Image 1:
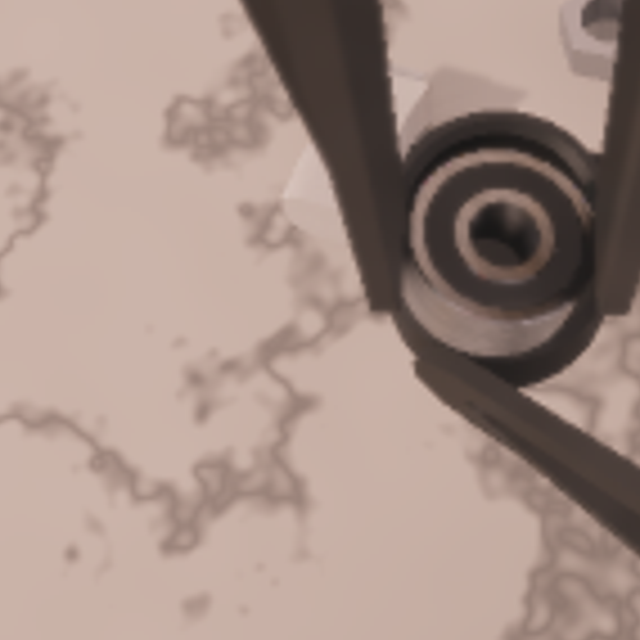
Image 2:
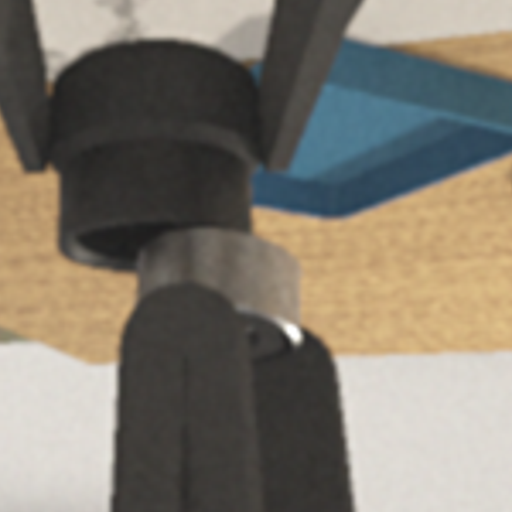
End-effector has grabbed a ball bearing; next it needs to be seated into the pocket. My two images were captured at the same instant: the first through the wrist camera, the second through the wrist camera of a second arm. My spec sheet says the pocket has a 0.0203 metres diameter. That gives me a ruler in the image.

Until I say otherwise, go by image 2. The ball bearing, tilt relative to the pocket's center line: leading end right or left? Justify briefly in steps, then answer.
Leading end at (219, 264)
10 mm back along its center line: (213, 343)
If it were straight, that would be at (221, 347)
The difference has a component of 9.1 px left
At about 8.63 px/mm, that's 9.1 / 8.63 = 1.1 mm
Its rear end leans asin(1.1 / 10) = 6° that way, so its leading end points right
=> Right
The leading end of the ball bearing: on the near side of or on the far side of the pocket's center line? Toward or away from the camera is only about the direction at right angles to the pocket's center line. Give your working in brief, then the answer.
Image 2: leading end at (219, 264), pocket at (154, 249)
Image 1: leading end at (488, 270), pocket at (497, 208)
Let g be the gap along the axis, d the offset away from image 2's camera, and s the offset to the right in image 2
s ≈ 8.0 mm
In image 2 it looks 1.8 mm out along the axis: 0.96 g + 0.29 d - 0.01 s = 1.8
In image 1 it looks -1.0 mm across the axis (right is positive): -0.85 d - 0.53 s = -1.0
Solving: g = 3.1 mm, d = -3.8 mm
=> Near side
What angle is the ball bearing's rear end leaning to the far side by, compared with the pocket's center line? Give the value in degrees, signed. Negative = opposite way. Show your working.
If it were straight, the ball bearing would be seen about 74° from end-on
It's seen about 66° from end-on
Its rear end leans 74 - 66 = 8° to the near side, so its leading end points to the far side
=> -8
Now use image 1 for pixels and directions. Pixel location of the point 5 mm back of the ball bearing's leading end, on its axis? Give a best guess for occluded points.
(496, 251)
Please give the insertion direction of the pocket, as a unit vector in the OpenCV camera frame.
[0.08, 0.38, 0.92]
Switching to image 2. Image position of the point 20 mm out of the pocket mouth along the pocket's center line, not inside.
(155, 410)
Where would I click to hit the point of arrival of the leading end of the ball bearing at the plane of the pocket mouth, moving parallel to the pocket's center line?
(218, 240)
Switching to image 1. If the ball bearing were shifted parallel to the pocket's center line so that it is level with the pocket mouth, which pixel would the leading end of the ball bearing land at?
(488, 281)
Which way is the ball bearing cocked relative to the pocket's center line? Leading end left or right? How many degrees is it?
Left, 10°
